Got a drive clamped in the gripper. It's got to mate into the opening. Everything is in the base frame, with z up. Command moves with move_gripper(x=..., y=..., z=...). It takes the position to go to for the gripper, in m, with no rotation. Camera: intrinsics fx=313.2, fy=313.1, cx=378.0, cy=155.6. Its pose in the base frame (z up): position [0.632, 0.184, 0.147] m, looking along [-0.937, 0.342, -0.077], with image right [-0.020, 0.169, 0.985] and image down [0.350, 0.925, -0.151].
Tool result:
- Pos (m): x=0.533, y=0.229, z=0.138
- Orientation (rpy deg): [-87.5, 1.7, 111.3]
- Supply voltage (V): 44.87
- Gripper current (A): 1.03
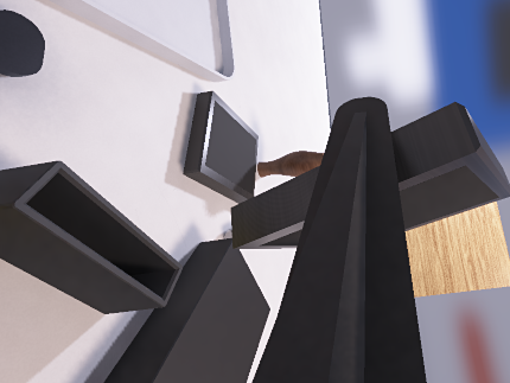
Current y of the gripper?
0.229 m
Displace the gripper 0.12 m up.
move_gripper(x=0.533, y=0.229, z=0.258)
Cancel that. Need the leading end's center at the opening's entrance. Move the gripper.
move_gripper(x=0.532, y=0.223, z=0.062)
